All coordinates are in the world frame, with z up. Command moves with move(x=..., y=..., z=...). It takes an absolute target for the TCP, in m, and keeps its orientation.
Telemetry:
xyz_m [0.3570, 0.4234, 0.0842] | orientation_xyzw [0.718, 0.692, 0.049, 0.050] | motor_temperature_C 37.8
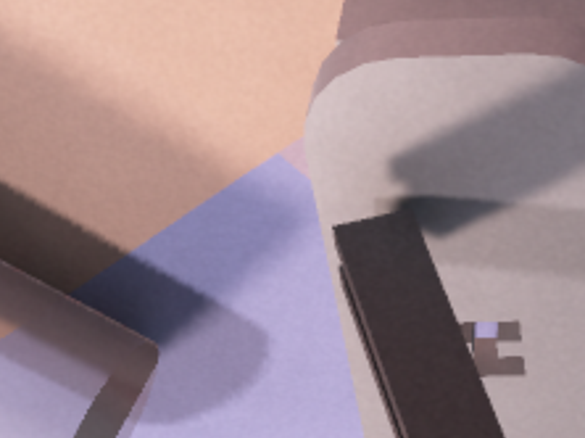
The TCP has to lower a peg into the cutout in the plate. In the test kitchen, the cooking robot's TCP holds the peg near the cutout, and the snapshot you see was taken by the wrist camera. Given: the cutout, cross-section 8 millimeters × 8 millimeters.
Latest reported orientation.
[0.718, 0.692, 0.049, 0.050]
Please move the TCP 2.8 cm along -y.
move(x=0.3570, y=0.3954, z=0.0842)
